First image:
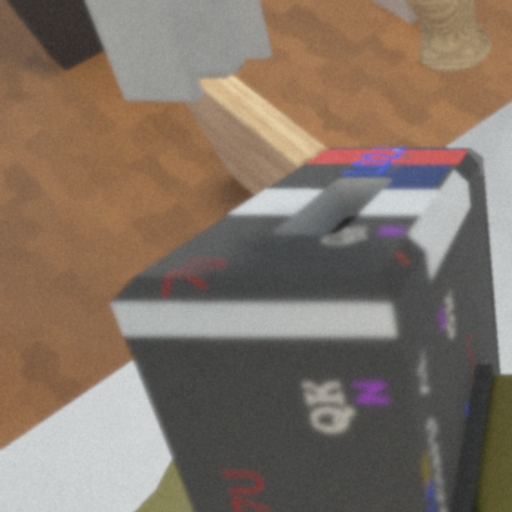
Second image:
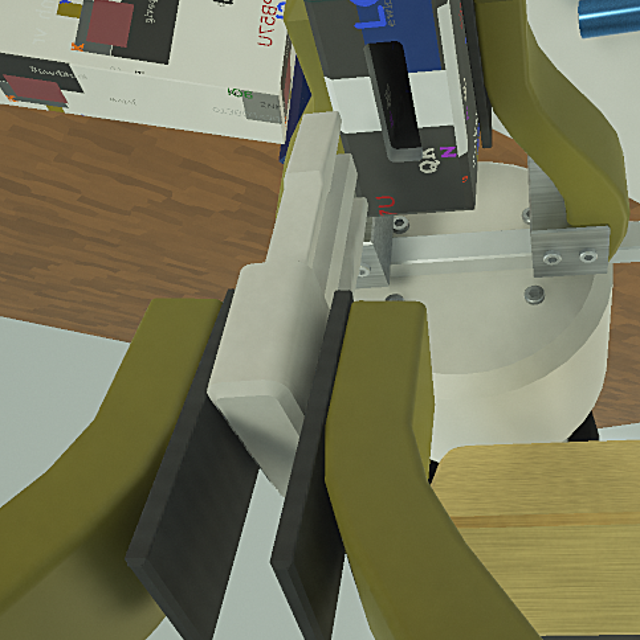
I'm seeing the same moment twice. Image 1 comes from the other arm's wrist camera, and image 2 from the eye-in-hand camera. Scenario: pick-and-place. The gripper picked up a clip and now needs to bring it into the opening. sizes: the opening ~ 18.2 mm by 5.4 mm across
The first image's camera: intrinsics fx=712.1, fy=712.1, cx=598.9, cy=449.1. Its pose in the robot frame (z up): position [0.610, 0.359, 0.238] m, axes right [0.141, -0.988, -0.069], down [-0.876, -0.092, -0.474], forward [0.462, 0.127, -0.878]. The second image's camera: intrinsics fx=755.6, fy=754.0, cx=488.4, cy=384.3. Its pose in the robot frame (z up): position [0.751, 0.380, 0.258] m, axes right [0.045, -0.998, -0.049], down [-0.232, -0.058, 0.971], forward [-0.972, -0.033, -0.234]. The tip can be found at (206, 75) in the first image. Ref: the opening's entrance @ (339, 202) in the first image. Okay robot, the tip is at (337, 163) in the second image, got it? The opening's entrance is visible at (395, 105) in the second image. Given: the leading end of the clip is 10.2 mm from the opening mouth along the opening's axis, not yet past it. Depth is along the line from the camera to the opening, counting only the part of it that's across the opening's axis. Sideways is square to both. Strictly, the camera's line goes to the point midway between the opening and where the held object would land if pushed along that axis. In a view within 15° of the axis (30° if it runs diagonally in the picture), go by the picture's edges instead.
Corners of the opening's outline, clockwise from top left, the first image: (268, 234), (339, 177), (394, 178), (339, 234)
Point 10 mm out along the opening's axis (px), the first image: (314, 74)
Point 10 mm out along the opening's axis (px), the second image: (387, 142)
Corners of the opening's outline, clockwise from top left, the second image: (362, 43), (402, 40), (424, 160), (389, 162)
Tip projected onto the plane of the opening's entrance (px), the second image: (348, 124)
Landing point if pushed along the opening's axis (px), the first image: (243, 209)

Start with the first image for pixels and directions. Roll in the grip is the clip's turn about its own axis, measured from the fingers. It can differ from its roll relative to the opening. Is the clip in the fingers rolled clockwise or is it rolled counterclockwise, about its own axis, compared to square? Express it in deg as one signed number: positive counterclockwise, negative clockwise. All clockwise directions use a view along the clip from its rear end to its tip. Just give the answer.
6

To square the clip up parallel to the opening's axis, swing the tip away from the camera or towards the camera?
Towards

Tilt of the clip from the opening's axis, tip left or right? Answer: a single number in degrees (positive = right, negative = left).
2

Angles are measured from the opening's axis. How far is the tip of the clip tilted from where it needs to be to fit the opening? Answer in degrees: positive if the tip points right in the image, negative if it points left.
+2°

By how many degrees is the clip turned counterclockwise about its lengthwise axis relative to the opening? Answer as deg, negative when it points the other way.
1
